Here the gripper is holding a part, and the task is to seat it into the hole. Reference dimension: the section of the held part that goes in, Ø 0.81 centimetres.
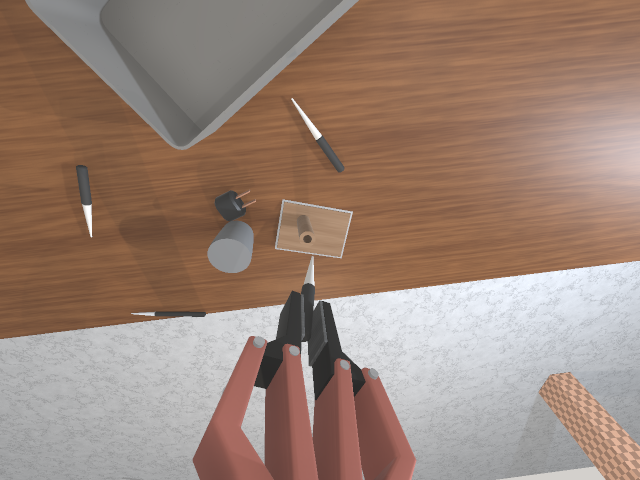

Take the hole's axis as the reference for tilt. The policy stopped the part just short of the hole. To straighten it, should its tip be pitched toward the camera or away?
Its tip should be pitched away from the camera.
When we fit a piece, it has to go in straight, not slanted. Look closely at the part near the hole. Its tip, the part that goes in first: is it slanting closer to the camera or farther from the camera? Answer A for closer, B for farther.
A
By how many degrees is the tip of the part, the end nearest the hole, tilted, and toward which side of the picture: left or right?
10° to the right
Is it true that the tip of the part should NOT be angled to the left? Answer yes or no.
no
